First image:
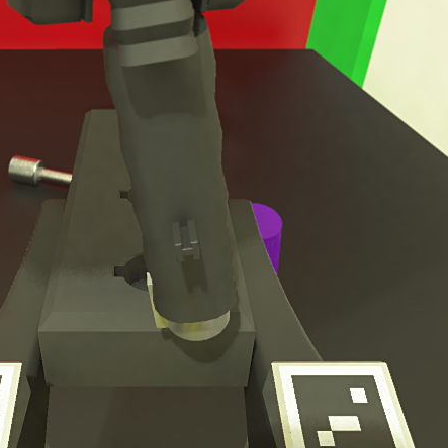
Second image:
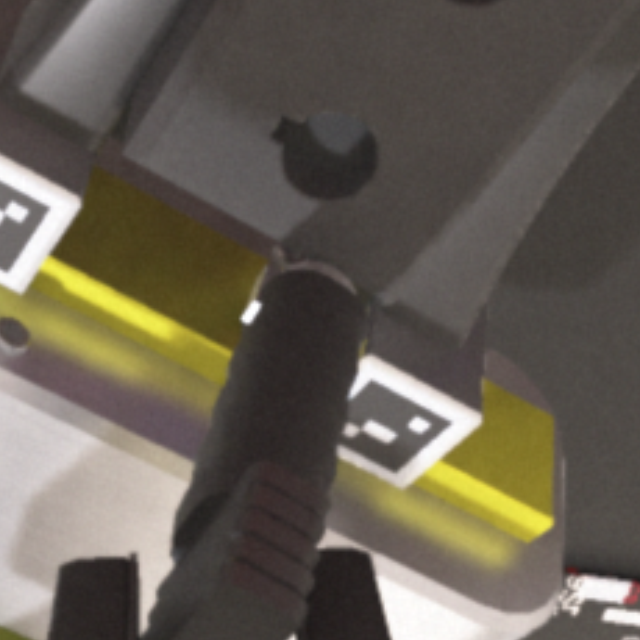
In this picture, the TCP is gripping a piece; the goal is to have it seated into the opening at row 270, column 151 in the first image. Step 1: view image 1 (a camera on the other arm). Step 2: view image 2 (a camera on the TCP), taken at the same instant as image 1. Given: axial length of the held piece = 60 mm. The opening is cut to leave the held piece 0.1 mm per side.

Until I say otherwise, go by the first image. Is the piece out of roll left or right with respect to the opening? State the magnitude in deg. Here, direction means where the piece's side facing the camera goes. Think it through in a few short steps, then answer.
Across its tip, its midline runs from (163, 321) to (232, 312)
Matched to the opening, that would run from (163, 321) to (232, 313)
So it's rolled about 2° right
Answer: 2° right
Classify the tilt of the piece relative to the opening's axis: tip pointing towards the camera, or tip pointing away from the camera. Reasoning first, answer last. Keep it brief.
If it were straight, the piece would be seen about 45° from end-on
It's seen about 43° from end-on
Its back end leans 45 - 43 = 2° towards the camera, so its tip points away from the camera
Answer: away
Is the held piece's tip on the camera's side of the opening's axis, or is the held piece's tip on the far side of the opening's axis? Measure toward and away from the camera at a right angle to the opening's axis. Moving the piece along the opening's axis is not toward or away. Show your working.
The first image: tip at (197, 317), opening at (151, 270)
The second image: tip at (313, 299), opening at (330, 158)
Let g be the gap along the axis, d the offset away from the first image's camera, and s the offset to the right in the first image
s ≈ 7.9 mm
In the first image it looks -7.1 mm out along the axis: 0.75 g + 0.66 d - 0.03 s = -7.1
In the second image it looks 14.8 mm out along the axis: 0.47 g - 0.69 d + 0.55 s = 14.8
Solving: g = 2.6 mm, d = -13.4 mm
Answer: camera's side
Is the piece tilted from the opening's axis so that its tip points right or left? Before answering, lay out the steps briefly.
Tip at (197, 317)
30 mm back along its center line: (172, 148)
If it were straight, that would be at (210, 143)
The difference has a component of 38.0 px left
At about 8.17 px/mm, that's 38.0 / 8.17 = 4.7 mm
Its back end leans asin(4.7 / 30) = 9° that way, so its tip points right
Answer: right
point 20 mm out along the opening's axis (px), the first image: (151, 173)
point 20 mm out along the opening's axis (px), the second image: (332, 260)
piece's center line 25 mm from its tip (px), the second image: (276, 425)
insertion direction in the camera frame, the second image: [0.06, -0.67, 0.74]
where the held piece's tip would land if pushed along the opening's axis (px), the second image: (313, 286)
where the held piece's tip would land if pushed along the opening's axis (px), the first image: (197, 329)
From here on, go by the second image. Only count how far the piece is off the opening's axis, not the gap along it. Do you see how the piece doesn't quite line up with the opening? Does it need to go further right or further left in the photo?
It needs to go further right.
